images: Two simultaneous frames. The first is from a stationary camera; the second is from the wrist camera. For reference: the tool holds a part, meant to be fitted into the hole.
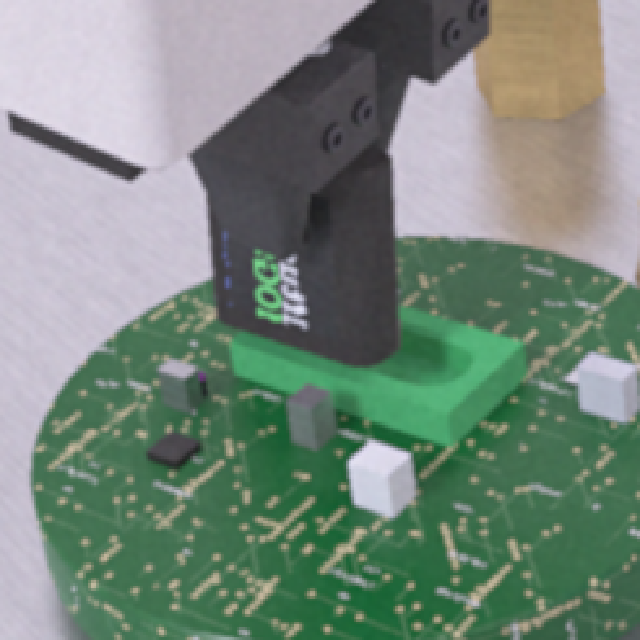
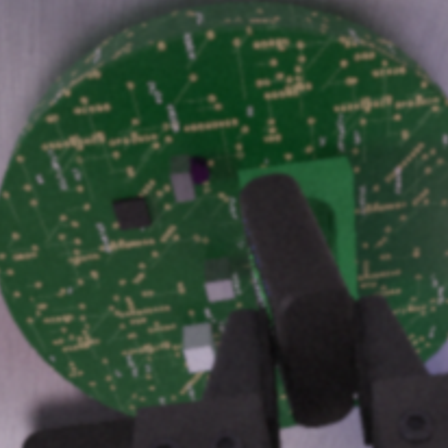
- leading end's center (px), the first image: x=307, y=332
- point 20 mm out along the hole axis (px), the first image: x=362, y=246
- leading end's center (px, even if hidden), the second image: x=276, y=246
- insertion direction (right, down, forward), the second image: [-0.18, -0.67, 0.72]
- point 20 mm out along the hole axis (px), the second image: x=320, y=328
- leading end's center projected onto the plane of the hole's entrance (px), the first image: x=308, y=345
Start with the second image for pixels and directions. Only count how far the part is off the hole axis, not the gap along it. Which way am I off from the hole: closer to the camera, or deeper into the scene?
Closer to the camera.
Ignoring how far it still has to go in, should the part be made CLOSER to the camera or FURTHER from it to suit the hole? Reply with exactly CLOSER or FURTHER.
FURTHER
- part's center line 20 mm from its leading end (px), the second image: x=298, y=304
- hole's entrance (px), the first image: x=375, y=342
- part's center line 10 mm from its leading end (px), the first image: x=303, y=283
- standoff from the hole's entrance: 2.7 mm
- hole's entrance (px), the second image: x=306, y=270
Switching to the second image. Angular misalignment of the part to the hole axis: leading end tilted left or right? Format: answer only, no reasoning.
left
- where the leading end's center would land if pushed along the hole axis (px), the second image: x=275, y=239
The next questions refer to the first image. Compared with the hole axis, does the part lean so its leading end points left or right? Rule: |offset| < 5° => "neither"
neither
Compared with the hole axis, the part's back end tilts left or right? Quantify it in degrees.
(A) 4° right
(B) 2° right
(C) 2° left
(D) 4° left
A
